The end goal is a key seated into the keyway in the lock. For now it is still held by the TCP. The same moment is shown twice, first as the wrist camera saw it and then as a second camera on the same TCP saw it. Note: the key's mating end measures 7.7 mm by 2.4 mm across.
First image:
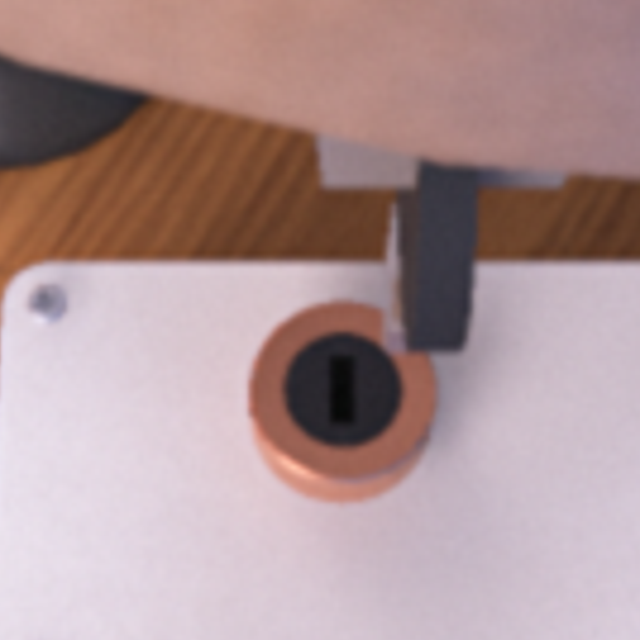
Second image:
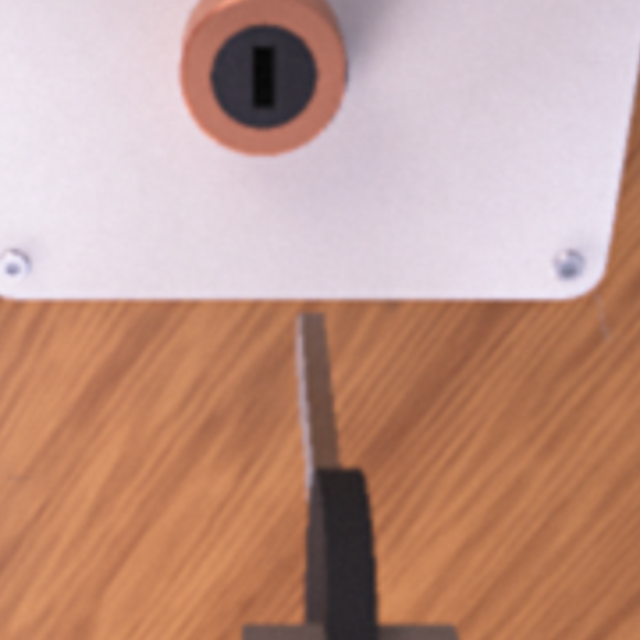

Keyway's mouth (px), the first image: [343, 389]
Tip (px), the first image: [397, 322]
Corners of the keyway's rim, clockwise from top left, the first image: [329, 355], [355, 355], [356, 424], [330, 424]
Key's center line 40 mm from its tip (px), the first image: [427, 174]
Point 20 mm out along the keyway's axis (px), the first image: [348, 335]
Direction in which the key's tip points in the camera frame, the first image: [0.00, 0.37, 0.93]
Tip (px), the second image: [308, 329]
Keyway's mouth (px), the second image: [263, 77]
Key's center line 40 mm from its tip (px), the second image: [333, 600]
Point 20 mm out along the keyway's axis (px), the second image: [268, 135]
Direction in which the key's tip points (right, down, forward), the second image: [0.00, -0.61, 0.79]
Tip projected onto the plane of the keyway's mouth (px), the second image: [287, 143]
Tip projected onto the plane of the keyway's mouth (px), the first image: [373, 464]

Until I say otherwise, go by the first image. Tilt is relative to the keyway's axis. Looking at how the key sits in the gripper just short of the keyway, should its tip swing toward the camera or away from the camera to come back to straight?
Its tip should swing 4° toward the camera.

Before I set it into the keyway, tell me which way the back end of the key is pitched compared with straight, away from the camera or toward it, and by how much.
Toward the camera by 4°

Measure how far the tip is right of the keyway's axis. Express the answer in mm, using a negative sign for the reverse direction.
4.5

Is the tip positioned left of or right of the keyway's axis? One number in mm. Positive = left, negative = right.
-4.5

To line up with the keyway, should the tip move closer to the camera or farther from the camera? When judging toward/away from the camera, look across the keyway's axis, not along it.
Farther

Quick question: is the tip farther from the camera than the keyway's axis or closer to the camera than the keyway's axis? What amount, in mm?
Closer, 8.2 mm

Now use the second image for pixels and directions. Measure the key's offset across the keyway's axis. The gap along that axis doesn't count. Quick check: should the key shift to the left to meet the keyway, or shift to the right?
It should shift to the left.

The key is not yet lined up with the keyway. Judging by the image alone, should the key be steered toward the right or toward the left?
Toward the left
